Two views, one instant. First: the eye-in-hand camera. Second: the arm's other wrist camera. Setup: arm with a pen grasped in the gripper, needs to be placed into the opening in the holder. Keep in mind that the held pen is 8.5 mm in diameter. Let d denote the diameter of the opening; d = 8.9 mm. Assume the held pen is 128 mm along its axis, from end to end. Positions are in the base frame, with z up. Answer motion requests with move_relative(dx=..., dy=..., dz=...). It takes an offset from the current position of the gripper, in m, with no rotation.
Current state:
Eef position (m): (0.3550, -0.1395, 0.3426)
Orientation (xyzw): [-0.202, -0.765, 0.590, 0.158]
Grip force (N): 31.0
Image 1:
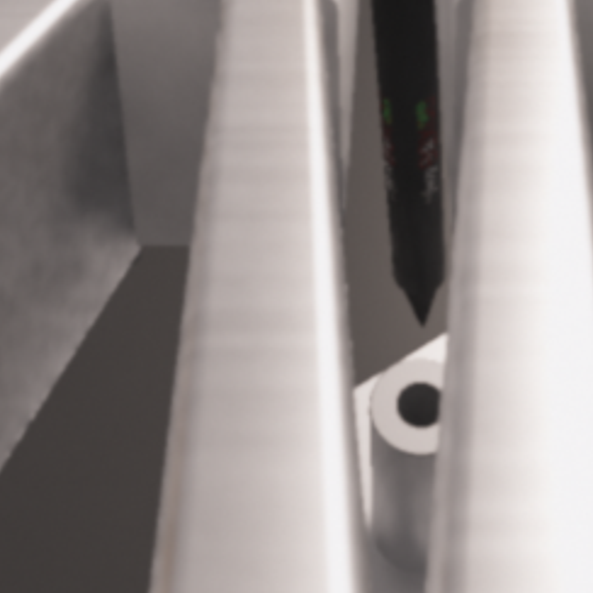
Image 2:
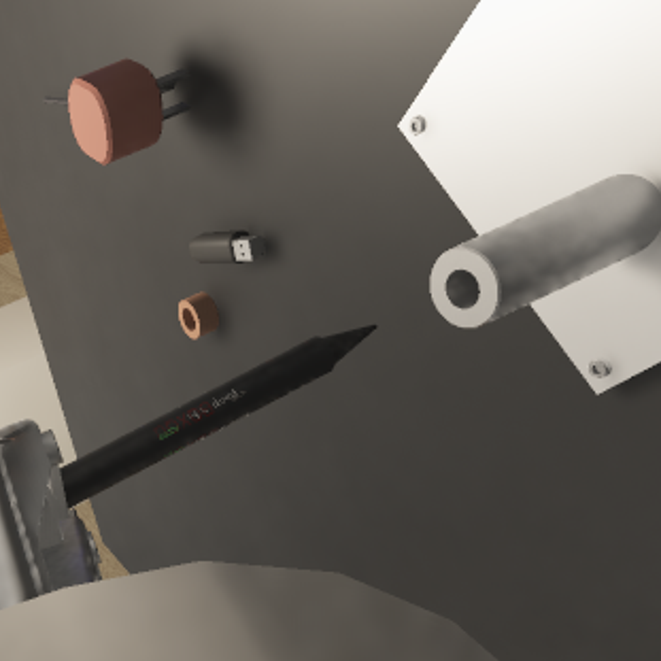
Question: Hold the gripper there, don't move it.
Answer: move_relative(dx=0.0000, dy=0.0000, dz=0.0000)
